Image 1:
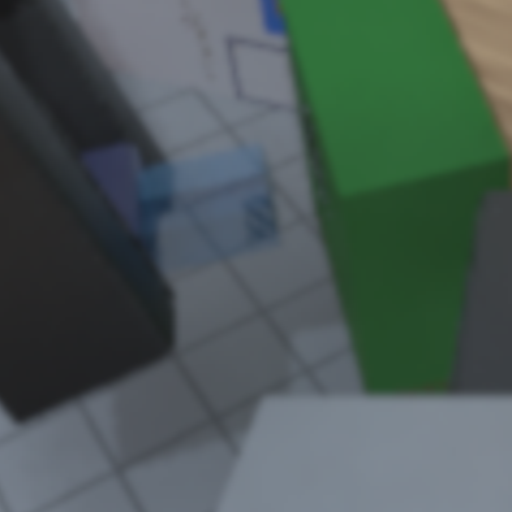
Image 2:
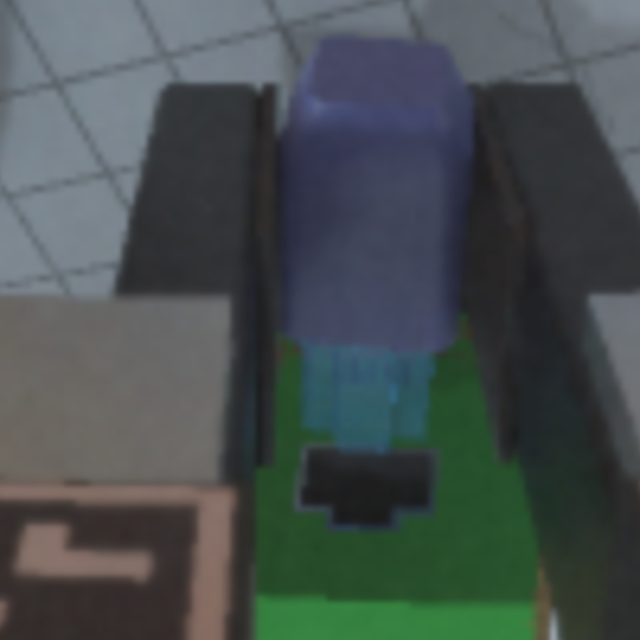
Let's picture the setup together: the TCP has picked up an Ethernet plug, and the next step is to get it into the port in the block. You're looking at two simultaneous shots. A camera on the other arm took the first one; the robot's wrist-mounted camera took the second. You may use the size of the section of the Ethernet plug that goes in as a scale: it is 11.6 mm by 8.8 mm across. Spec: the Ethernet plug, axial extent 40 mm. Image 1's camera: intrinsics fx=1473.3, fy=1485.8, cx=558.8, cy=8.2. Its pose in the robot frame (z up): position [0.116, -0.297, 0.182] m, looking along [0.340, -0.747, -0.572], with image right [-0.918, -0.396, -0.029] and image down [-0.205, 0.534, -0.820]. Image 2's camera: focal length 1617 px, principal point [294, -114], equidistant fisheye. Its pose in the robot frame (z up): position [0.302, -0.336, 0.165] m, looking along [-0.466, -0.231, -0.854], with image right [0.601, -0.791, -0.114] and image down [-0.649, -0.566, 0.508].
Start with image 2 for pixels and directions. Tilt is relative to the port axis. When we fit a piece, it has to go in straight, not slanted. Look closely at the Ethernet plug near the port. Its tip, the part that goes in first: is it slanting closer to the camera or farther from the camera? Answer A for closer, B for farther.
A
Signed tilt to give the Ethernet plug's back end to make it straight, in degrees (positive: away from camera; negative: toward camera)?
-2°
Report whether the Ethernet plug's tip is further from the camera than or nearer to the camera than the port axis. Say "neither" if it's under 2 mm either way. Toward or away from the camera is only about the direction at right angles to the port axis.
further
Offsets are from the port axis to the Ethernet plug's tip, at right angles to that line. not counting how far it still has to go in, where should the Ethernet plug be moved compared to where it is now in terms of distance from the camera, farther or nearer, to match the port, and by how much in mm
nearer, 4 mm
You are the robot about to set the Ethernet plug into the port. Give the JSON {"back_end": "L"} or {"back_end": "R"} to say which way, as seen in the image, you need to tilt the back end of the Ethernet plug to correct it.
{"back_end": "L"}
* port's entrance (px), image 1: [314, 157]
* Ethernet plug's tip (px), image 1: [272, 193]
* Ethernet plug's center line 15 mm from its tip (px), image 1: [148, 221]
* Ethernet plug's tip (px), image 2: [367, 411]
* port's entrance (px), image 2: [367, 479]
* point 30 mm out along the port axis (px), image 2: [351, 259]
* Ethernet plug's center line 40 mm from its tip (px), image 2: [380, 72]
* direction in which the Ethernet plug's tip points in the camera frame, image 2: [0.00, 0.88, 0.47]
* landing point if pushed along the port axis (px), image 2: [369, 448]
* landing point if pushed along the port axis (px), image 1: [318, 182]
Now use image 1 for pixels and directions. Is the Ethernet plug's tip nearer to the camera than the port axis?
no
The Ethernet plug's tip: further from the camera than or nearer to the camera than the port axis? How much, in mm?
further, 2 mm
